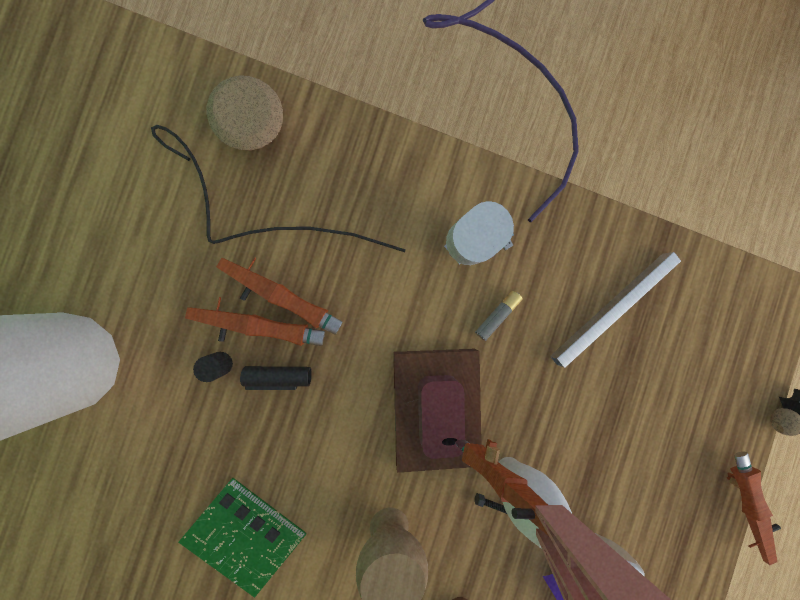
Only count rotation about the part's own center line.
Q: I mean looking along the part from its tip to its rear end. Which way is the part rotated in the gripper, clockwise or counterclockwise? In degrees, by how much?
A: 16 degrees counterclockwise
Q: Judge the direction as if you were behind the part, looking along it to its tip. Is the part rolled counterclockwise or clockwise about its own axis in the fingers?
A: Clockwise
